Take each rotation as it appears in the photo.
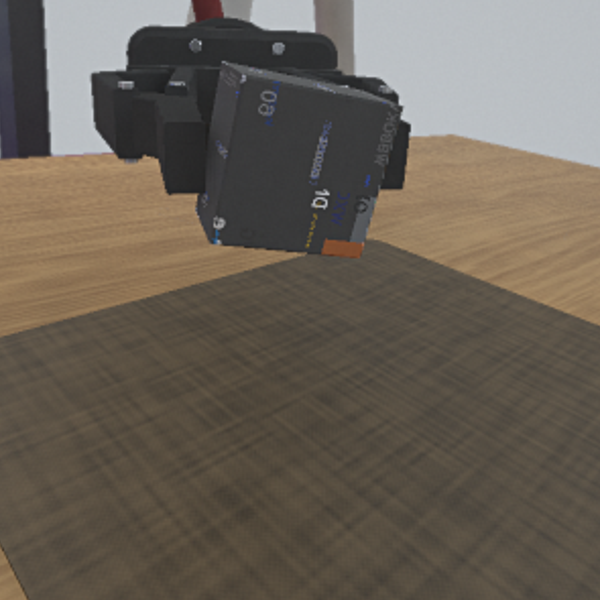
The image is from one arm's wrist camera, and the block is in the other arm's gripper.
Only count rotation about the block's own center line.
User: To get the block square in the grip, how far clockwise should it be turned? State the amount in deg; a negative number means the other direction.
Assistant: -10

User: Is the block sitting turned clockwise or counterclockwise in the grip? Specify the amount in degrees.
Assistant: Clockwise, 10°
